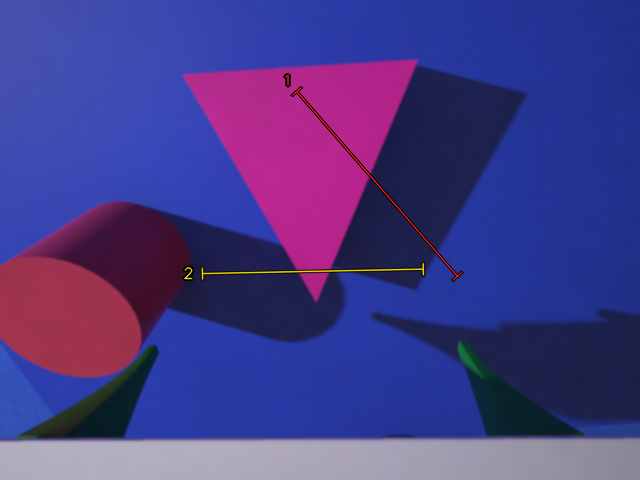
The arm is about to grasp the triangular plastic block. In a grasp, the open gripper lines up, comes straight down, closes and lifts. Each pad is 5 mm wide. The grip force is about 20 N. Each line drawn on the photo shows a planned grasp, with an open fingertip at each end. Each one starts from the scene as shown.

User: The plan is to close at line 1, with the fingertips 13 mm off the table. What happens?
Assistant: A finger hits the triangular plastic block on the way in.

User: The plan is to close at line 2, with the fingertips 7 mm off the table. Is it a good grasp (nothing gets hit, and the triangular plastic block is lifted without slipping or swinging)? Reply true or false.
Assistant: false

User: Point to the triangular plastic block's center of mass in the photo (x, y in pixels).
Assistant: (308, 152)
